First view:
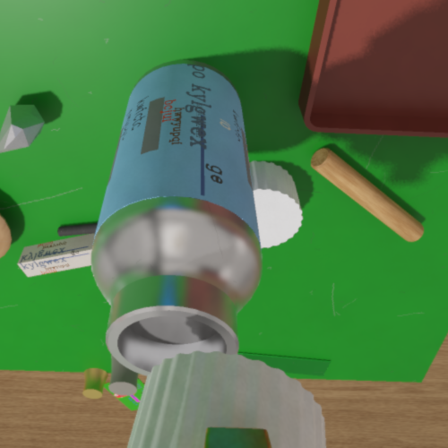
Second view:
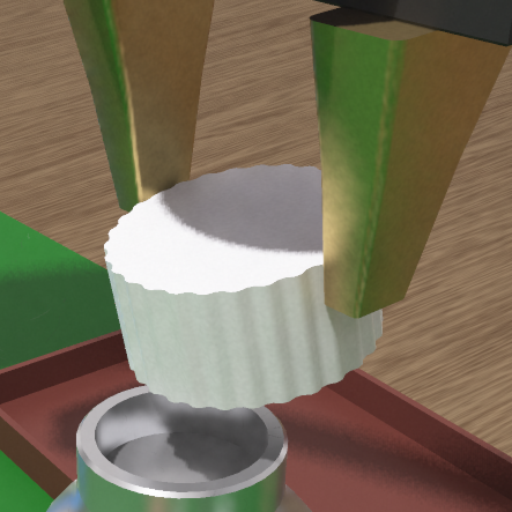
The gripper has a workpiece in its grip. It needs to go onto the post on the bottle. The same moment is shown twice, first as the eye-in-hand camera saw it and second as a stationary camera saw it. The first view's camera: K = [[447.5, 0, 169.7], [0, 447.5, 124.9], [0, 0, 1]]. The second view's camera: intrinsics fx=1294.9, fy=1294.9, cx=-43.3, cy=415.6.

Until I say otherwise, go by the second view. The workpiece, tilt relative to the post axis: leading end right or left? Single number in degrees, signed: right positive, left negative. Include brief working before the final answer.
Leading end at [252, 336]
20 mm back along its center line: [234, 231]
If it were straight, that would be at [257, 226]
The difference has a component of 22.9 px left
At about 6.41 px/mm, that's 22.9 / 6.41 = 3.6 mm
Its rear end leans asin(3.6 / 20) = 10° that way, so its leading end points right
Answer: 10
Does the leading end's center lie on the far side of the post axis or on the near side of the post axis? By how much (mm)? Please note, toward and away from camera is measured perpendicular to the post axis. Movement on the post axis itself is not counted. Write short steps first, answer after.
The second view: leading end at [252, 336], post at [180, 433]
The first view: leading end at [230, 407], post at [171, 348]
Let g be the gap along the axis, d the offset away from the second view's camera, and s the offset to the right in the second view
s ≈ 11.3 mm
In the second view it looks 16.6 mm out along the axis: 0.84 g + 0.55 d - 0.02 s = 16.6
In the first view it looks 11.7 mm out along the axis: 0.88 g - 0.38 d + 0.3 s = 11.7
Solving: g = 13.7 mm, d = 9.7 mm
Answer: far side, 9.7 mm
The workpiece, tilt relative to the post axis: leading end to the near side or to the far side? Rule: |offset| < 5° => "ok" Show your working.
If it were straight, the workpiece would be seen about 61° from end-on
It's seen about 58° from end-on
Its rear end leans 61 - 58 = 3° to the near side, so its leading end points to the far side
Answer: ok
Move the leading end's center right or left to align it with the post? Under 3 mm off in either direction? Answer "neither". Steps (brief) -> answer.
Leading end at [252, 336], post at [180, 433]
Gap along the axis ≈ 13.8 mm
Pushed straight on, it lands at [248, 405]
Its miss has a component of 67.0 px right
Scale that way ≈ 5.95 px/mm
Offset = 67.0 / 5.95 = 11.3 mm
Answer: left
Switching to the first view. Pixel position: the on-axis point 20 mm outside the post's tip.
[167, 433]
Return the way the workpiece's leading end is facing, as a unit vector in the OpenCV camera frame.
[0.23, -0.50, 0.84]
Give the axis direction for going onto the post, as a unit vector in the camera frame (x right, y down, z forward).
[0.05, -0.57, 0.82]
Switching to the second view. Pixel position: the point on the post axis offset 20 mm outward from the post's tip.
[182, 329]
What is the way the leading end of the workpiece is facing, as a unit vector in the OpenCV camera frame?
[0.26, 0.80, 0.53]
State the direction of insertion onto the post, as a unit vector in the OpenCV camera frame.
[0.08, 0.85, 0.53]
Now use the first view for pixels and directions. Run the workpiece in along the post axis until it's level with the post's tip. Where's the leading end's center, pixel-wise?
[228, 350]
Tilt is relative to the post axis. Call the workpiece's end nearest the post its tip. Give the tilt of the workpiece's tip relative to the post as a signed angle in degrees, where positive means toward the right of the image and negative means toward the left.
+10°
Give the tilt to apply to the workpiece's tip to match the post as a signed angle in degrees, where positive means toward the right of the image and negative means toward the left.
-10°
